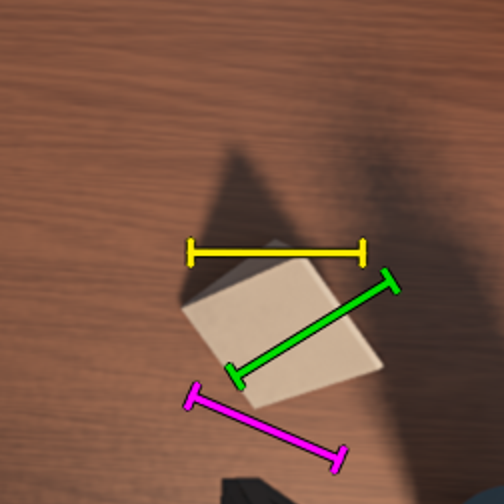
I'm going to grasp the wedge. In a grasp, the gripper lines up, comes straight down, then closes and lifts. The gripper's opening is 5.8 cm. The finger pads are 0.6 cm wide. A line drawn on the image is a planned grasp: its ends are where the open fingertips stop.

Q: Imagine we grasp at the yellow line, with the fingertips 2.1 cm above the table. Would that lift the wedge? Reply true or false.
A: false
